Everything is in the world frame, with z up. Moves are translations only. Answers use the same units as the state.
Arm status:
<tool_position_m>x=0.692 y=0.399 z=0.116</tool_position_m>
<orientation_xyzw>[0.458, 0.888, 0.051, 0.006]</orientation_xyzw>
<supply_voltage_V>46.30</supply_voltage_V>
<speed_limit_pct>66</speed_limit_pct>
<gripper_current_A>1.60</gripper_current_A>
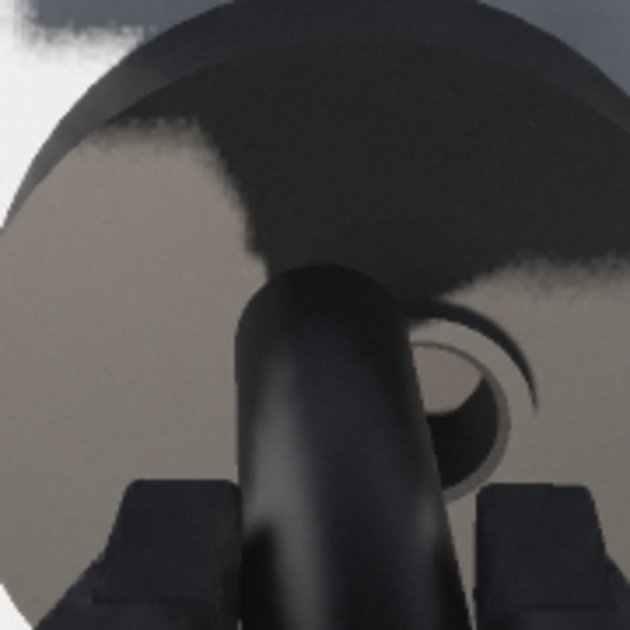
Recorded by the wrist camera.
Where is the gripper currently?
x=0.692 y=0.399 z=0.116
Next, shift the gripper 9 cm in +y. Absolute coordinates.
x=0.692 y=0.489 z=0.116
